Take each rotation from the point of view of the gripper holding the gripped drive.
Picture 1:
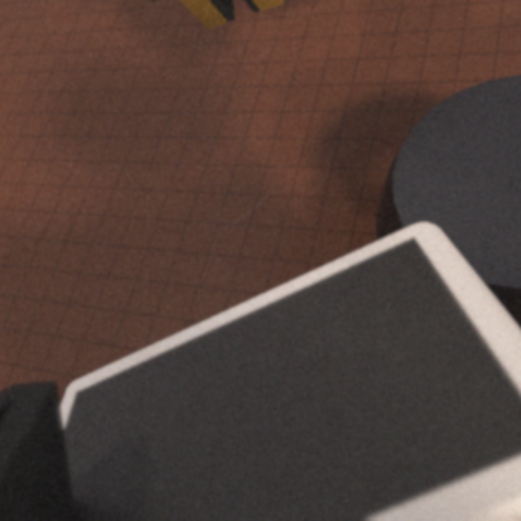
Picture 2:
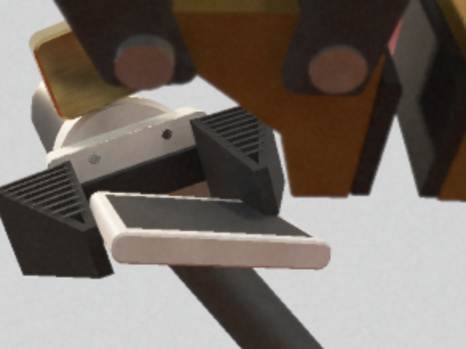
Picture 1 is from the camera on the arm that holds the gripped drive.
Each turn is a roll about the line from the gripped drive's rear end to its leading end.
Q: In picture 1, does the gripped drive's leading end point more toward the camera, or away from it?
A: Away
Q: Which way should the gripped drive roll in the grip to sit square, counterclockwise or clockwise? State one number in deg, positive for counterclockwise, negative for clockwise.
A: -23
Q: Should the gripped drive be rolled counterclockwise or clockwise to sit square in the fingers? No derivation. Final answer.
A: Clockwise
